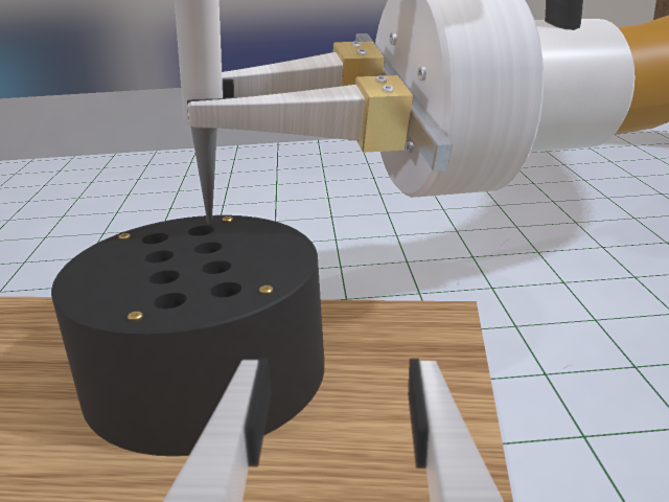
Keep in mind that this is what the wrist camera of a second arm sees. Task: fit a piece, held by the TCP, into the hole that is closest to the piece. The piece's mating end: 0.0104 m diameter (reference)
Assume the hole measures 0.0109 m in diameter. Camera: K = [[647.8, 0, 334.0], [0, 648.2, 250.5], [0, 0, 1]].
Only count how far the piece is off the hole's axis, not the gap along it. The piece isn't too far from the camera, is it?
Yes, it is.

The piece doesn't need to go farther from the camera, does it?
No, it doesn't.

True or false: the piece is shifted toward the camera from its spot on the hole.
False

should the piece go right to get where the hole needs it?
no

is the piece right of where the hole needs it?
yes

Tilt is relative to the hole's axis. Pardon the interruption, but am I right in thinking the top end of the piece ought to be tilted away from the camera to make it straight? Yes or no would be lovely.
Yes

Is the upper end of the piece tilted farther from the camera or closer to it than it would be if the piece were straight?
closer

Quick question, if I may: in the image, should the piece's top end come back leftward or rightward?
It should come back 4° leftward.

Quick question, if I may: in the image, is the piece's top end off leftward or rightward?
It is off 4° rightward.
